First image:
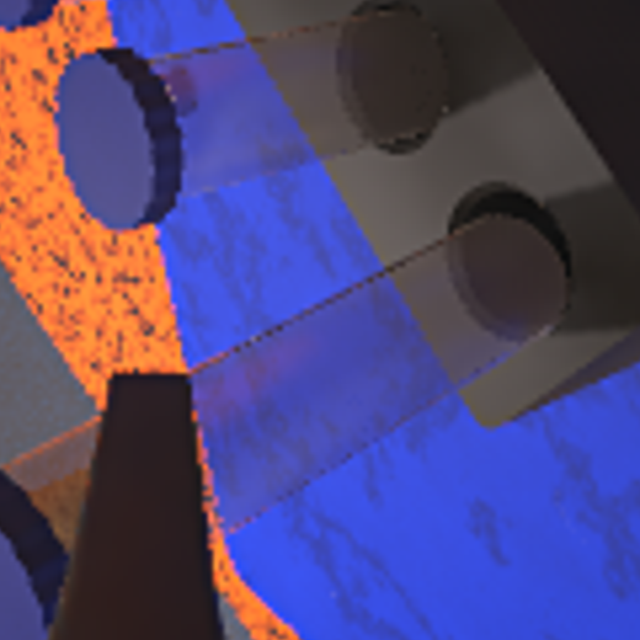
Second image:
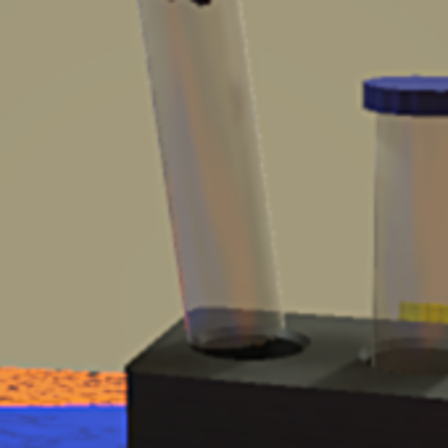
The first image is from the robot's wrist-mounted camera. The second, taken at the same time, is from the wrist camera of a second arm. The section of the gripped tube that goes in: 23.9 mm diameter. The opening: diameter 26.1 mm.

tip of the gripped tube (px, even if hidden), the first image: (513, 276)
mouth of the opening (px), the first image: (506, 262)
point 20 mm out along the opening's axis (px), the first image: (428, 291)
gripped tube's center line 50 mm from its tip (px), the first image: (326, 383)
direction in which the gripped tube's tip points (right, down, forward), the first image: [0.73, -0.38, 0.57]
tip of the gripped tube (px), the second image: (236, 336)
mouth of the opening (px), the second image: (250, 342)
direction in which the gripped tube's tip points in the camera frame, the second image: [0.14, 0.96, 0.25]
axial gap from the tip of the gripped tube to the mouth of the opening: 1.5 mm
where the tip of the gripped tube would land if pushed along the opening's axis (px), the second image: (236, 342)
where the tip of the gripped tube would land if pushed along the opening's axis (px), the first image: (519, 274)
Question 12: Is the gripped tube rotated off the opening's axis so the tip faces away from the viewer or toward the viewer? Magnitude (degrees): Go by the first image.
away, 4 degrees
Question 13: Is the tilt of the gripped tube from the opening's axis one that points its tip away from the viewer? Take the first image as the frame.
yes
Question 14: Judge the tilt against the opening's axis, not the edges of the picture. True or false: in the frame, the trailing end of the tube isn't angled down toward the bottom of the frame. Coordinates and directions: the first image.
False
